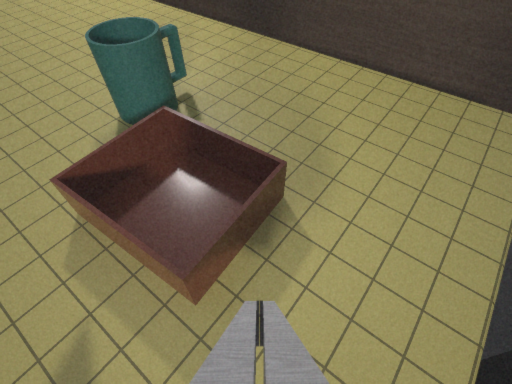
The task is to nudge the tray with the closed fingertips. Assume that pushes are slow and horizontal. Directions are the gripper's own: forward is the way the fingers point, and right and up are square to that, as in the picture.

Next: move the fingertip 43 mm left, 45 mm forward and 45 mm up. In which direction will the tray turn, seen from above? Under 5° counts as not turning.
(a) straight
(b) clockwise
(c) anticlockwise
a

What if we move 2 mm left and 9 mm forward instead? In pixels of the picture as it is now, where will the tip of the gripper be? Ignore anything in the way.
(256, 307)

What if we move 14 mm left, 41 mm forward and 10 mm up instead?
(241, 271)

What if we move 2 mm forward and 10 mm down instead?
(259, 328)
